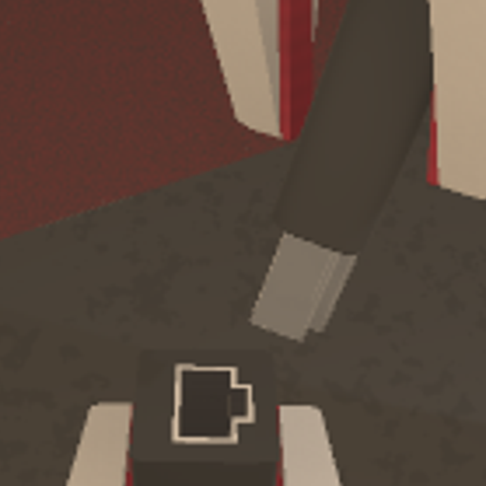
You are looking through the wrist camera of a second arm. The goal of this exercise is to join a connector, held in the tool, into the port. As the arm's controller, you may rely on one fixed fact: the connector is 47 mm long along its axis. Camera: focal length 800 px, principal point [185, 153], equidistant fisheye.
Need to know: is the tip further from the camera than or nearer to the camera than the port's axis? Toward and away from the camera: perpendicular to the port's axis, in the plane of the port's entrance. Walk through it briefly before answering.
Tip at [283, 307], port at [205, 402]
Gap along the axis ≈ 14.4 mm
Pushed straight in, it lands at [275, 382]
Its miss has a component of 24.5 px further from the camera
Scale that way ≈ 5.54 px/mm
Offset = 24.5 / 5.54 = 4.4 mm
So: further
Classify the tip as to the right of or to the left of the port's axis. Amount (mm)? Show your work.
Tip at [283, 307], port at [205, 402]
Gap along the axis ≈ 14.4 mm
Pushed straight in, it lands at [275, 382]
Its miss has a component of 68.8 px to the right
Scale that way ≈ 7.33 px/mm
Offset = 68.8 / 7.33 = 9.4 mm
So: 9.4 mm right
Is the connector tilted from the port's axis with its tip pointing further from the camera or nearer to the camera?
nearer
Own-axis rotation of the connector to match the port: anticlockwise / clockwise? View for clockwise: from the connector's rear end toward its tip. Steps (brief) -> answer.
Across its tip, its midline runs from [250, 295] to [315, 320]
Matched to the port, that would run from [250, 300] to [315, 314]
So it's rolled about 16° clockwise
So: anticlockwise
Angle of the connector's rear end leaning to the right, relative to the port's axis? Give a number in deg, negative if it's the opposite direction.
15
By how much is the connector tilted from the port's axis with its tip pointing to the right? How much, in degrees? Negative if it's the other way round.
-15
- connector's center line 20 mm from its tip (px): [338, 173]
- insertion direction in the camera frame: [0.01, 0.84, 0.54]
